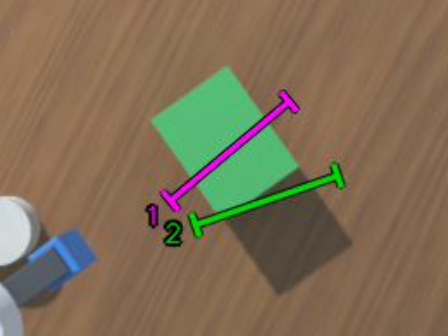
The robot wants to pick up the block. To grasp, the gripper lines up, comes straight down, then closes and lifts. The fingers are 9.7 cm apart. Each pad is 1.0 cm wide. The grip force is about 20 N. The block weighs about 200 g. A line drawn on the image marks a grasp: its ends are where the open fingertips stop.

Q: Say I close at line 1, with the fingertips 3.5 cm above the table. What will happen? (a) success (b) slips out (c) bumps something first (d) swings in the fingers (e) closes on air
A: a
